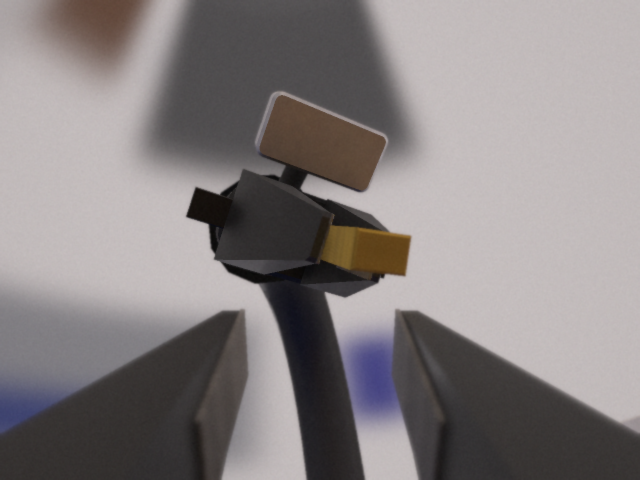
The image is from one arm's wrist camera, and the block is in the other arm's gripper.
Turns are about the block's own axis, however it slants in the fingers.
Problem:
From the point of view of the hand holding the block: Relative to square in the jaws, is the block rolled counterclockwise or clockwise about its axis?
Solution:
Clockwise

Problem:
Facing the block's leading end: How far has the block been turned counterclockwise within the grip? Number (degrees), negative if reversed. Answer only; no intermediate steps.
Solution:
+10

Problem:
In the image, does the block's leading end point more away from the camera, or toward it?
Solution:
Toward
